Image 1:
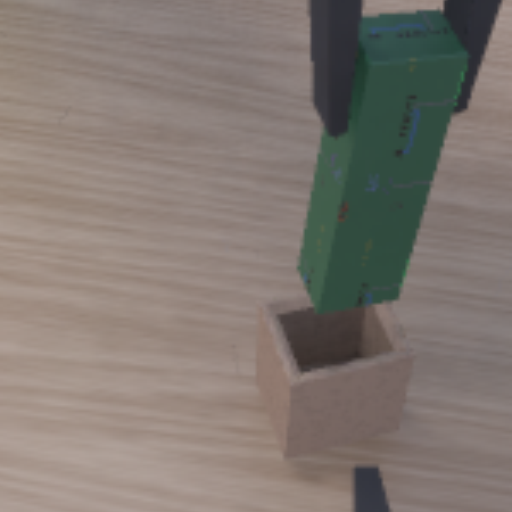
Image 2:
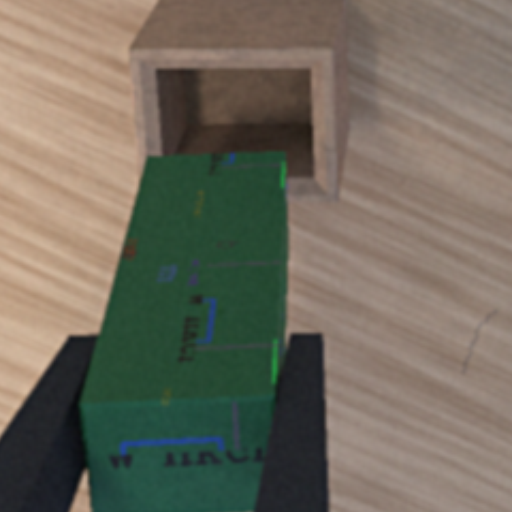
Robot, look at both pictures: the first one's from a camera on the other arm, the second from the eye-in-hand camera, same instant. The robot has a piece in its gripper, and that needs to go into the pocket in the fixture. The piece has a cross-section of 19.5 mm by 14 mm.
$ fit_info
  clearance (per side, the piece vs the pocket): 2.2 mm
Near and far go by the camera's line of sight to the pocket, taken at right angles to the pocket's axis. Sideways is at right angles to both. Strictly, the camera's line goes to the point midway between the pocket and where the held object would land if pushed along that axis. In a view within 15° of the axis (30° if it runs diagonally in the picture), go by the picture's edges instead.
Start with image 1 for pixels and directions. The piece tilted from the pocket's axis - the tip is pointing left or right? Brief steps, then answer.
Tip at x=347, y=285
50 mm back along its center line: x=387, y=116
If it were straight, that would be at x=368, y=119
The difference has a component of 17.9 px right
At about 5.17 px/mm, that's 17.9 / 5.17 = 3.5 mm
Its tail end leans asin(3.5 / 50) = 4° that way, so its tip points left
So: Left

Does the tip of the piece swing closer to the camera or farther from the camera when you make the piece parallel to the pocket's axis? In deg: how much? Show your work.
Tip at x=347, y=285
50 mm back along its center line: x=387, y=116
If it were straight, that would be at x=368, y=119
The difference has a component of 6.3 px farther from the camera
At about 3.47 px/mm, that's 6.3 / 3.47 = 1.8 mm
Its tail end leans asin(1.8 / 50) = 2° that way, so its tip points closer to the camera
So: Farther, 2°

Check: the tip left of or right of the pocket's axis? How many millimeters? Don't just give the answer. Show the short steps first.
Tip at x=347, y=285, pocket at x=335, y=327
Gap along the axis ≈ 19.6 mm
Pushed straight in, it lands at x=340, y=337
Its miss has a component of 5.8 px right
Scale that way ≈ 4.16 px/mm
Offset = 5.8 / 4.16 = 1.4 mm
So: Right, 1.4 mm

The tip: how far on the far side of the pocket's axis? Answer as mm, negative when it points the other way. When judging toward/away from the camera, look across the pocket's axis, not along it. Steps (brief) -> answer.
Image 1: tip at x=347, y=285, pocket at x=335, y=327
Image 2: tip at x=219, y=197, pocket at x=234, y=128
Let g be the gap along the axis, d the offset away from image 1's camera, and s the offset to the right in image 1
s ≈ 1.4 mm
In image 1 it looks 9.8 mm out along the axis: 0.62 g + 0.79 d = 9.8
In image 2 it looks 10.1 mm out along the axis: 0.37 g - 0.92 d + 0.07 s = 10.1
Solving: g = 19.6 mm, d = -3.0 mm
So: -3.0
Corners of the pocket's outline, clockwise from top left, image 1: x=277, y=309, x=369, y=289, x=395, y=345, x=300, y=368
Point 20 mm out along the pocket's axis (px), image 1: x=342, y=273
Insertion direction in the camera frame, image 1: [-0.08, 0.63, 0.78]
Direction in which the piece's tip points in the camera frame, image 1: [-0.15, 0.64, 0.75]
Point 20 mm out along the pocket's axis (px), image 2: x=217, y=178
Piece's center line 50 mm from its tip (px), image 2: x=194, y=368
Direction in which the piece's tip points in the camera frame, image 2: [-0.08, -0.34, 0.94]
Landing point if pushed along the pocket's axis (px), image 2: x=235, y=148

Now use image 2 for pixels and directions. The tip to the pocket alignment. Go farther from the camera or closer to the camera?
Closer

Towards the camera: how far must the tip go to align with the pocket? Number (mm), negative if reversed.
3.0
